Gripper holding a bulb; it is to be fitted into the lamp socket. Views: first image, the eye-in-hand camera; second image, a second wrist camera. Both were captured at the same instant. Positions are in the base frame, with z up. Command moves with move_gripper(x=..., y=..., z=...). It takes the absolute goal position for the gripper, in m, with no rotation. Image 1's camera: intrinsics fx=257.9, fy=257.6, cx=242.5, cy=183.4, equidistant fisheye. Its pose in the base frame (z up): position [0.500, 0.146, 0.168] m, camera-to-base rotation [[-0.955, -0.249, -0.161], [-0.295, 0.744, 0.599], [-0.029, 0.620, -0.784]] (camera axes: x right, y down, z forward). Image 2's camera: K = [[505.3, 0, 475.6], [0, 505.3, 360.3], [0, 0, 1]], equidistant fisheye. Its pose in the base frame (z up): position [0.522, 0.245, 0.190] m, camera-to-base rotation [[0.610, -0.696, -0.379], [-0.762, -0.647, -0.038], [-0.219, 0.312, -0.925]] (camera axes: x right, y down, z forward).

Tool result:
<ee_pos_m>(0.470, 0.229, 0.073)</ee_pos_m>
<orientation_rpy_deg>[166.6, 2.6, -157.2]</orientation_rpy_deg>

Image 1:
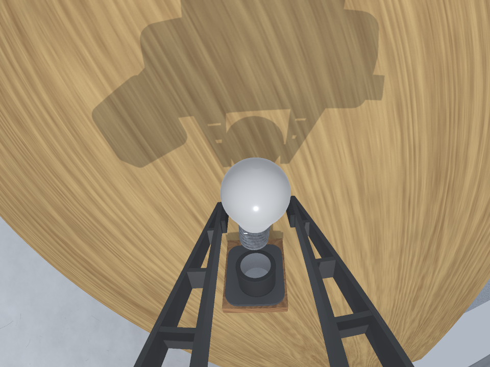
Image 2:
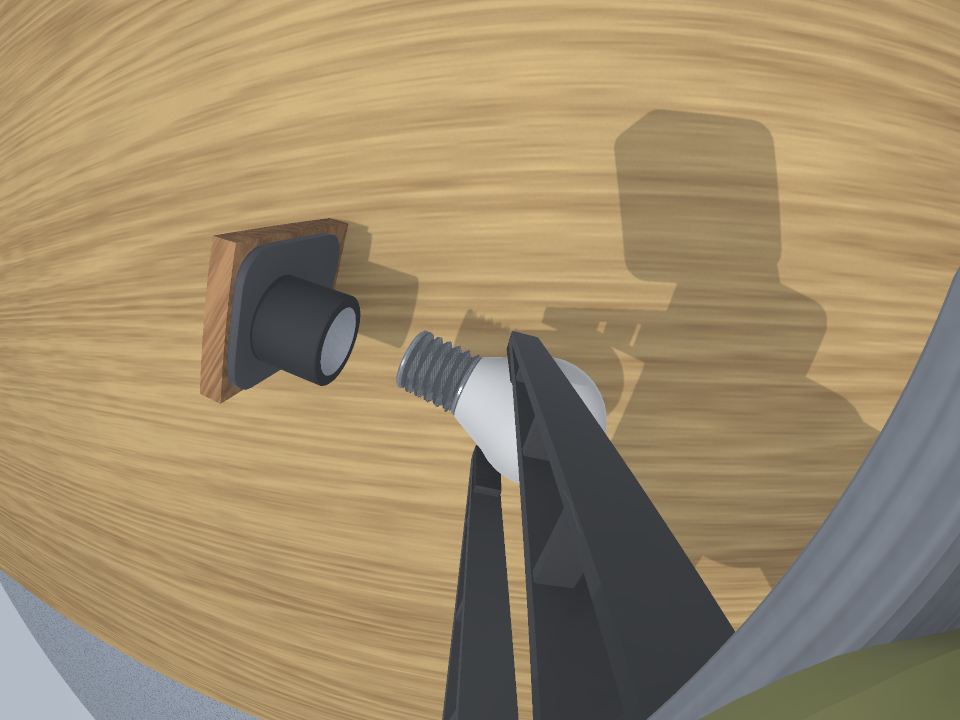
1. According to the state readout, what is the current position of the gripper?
(0.470, 0.229, 0.073)
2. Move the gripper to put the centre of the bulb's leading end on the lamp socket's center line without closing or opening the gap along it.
move_gripper(x=0.470, y=0.229, z=0.079)
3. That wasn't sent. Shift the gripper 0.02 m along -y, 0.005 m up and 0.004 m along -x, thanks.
move_gripper(x=0.466, y=0.209, z=0.078)
